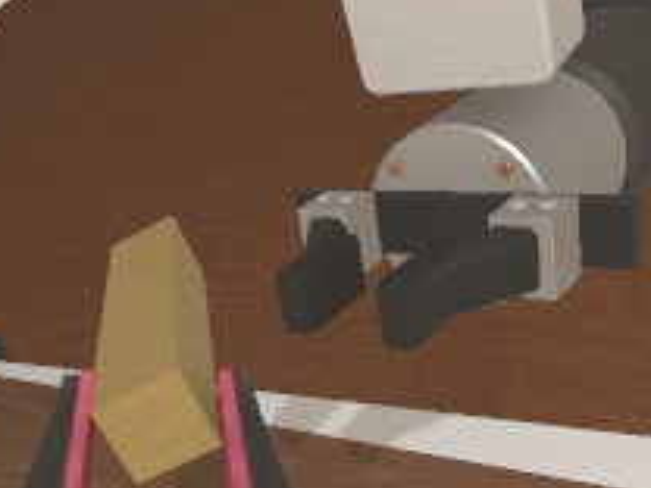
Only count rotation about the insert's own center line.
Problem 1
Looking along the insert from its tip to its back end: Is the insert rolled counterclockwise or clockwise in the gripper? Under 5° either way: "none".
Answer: clockwise
